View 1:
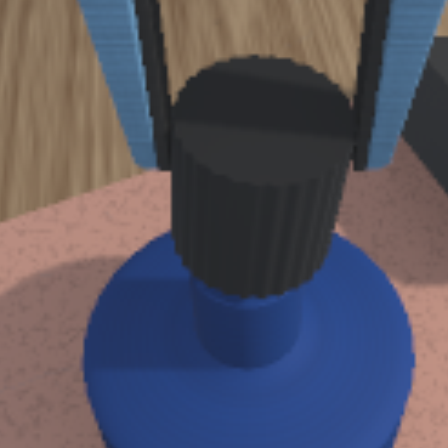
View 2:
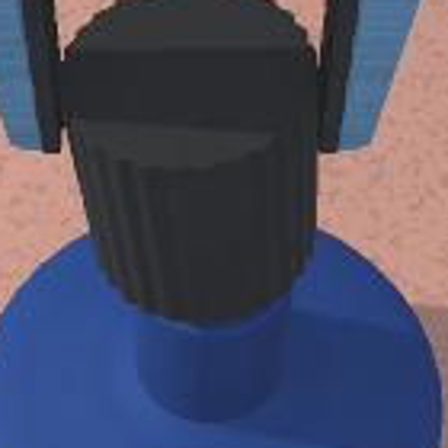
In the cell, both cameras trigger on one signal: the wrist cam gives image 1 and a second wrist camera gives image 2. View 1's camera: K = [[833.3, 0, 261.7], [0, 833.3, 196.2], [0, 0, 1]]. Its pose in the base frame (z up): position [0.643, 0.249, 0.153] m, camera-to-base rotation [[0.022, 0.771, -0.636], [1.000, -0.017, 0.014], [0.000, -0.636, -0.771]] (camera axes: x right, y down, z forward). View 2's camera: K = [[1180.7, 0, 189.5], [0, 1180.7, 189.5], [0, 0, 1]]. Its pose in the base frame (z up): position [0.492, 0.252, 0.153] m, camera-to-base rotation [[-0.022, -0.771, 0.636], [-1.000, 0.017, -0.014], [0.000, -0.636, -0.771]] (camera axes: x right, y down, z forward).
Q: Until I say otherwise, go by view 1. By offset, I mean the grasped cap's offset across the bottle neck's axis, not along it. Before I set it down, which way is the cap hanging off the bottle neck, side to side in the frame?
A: Right
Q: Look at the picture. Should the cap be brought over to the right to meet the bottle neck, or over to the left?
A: left
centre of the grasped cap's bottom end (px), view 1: [251, 232]
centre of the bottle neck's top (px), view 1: [246, 255]
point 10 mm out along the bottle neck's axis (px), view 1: [245, 215]
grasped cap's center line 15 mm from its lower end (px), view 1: [259, 164]
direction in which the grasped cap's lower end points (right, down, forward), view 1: [-0.08, 0.64, 0.76]
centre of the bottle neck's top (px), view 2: [211, 262]
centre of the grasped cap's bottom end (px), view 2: [204, 230]
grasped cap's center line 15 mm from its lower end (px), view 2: [193, 136]
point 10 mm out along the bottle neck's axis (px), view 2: [213, 205]
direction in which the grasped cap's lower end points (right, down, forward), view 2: [0.08, 0.63, 0.78]
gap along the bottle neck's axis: 6 mm
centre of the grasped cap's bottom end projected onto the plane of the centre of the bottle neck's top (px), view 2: [204, 263]
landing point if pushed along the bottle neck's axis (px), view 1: [252, 255]
